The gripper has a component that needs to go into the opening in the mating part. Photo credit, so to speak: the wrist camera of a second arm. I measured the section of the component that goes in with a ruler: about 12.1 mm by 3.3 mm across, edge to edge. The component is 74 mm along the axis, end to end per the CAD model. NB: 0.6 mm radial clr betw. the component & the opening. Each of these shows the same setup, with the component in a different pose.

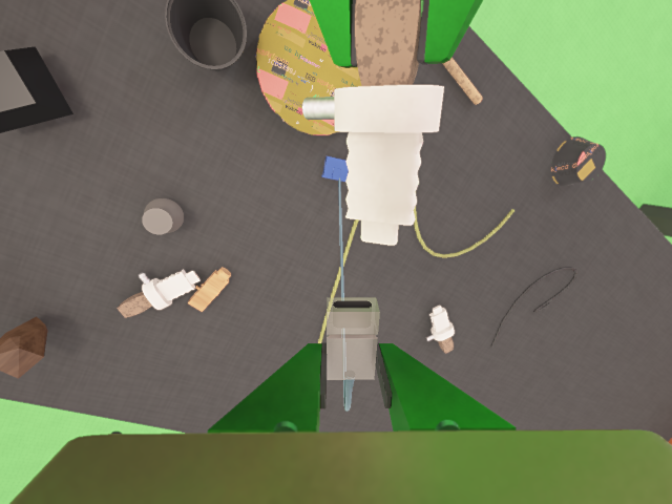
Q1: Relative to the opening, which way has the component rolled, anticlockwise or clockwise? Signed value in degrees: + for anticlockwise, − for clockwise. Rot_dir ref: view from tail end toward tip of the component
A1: -23

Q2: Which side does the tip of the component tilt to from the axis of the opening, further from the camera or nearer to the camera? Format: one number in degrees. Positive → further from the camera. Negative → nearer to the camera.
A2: 1

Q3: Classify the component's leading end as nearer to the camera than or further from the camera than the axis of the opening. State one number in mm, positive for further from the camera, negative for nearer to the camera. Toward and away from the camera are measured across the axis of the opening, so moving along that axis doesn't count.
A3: 6

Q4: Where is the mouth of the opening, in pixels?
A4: (352, 304)

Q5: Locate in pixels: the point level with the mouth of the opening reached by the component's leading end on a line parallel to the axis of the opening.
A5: (374, 297)

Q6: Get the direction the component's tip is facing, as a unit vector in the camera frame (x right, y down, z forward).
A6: [0.01, 0.91, 0.41]

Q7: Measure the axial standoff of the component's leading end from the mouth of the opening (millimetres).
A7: 21 mm

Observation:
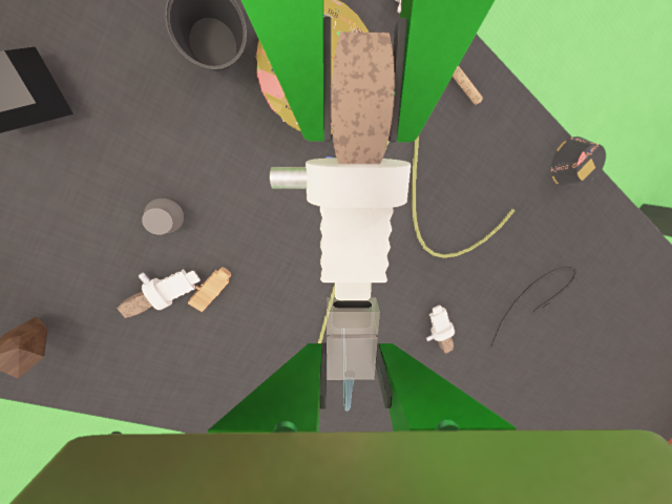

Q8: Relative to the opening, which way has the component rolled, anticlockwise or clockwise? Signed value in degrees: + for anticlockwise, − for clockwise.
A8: 0

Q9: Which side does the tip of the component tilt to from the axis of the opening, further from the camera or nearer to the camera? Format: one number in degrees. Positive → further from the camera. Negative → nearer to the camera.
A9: 0

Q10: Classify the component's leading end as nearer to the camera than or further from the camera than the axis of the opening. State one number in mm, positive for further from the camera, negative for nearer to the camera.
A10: 0

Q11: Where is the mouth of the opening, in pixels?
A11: (352, 304)

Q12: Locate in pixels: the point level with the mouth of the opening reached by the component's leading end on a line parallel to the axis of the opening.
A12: (352, 304)

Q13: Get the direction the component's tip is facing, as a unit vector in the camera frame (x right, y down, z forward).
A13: [-0.01, 0.91, 0.40]

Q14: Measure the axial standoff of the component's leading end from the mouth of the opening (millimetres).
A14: 3 mm

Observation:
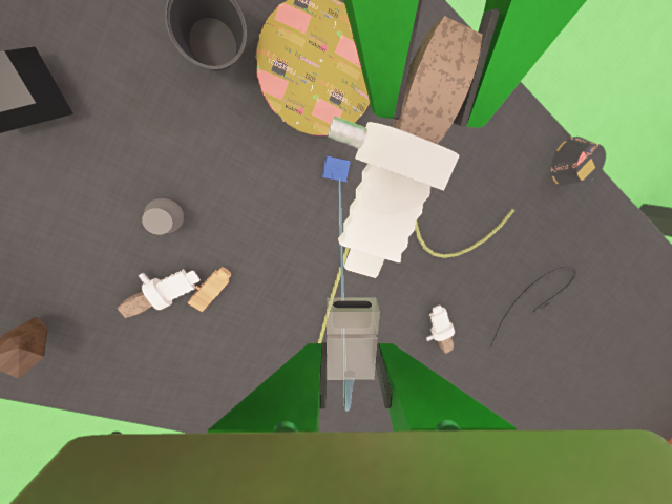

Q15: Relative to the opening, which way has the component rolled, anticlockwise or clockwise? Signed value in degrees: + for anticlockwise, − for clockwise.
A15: 4

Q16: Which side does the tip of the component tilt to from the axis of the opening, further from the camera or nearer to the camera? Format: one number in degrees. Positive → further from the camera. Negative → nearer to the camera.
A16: -8

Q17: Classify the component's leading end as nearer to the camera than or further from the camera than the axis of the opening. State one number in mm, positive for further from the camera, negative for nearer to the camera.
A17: 4

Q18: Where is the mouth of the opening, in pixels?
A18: (352, 304)

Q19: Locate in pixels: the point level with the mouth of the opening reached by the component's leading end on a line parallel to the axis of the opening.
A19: (359, 299)

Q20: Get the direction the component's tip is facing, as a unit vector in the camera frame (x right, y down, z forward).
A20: [-0.33, 0.90, 0.29]

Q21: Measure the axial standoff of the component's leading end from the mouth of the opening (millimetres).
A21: 11 mm
